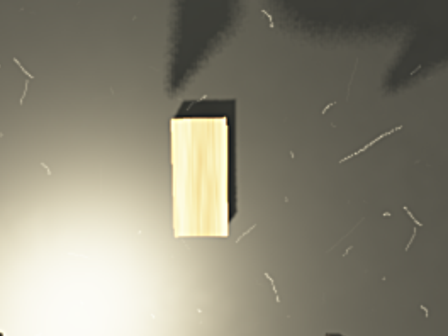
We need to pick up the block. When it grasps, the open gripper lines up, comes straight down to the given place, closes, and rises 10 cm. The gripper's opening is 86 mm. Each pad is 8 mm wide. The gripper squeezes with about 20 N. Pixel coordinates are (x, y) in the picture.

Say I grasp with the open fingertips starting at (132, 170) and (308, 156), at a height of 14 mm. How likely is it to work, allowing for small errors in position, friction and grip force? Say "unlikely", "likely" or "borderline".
borderline
